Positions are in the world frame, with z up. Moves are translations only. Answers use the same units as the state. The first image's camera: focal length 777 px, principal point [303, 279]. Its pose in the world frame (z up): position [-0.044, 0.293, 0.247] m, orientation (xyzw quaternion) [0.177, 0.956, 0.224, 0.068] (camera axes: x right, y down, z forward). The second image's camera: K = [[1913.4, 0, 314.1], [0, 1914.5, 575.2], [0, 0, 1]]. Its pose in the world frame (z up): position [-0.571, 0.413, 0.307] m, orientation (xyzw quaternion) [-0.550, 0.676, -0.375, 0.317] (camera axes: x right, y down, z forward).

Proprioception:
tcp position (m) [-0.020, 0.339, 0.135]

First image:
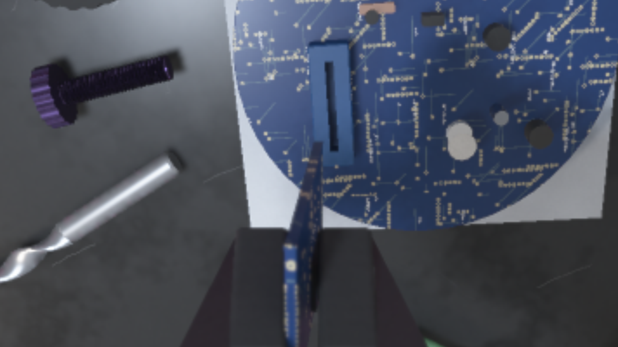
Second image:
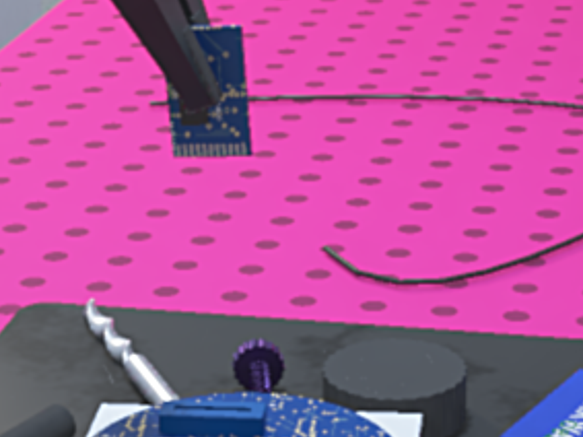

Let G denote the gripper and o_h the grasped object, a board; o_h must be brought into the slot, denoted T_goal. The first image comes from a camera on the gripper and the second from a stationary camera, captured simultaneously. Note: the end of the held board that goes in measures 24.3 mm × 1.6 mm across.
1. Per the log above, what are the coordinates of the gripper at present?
[-0.020, 0.339, 0.135]
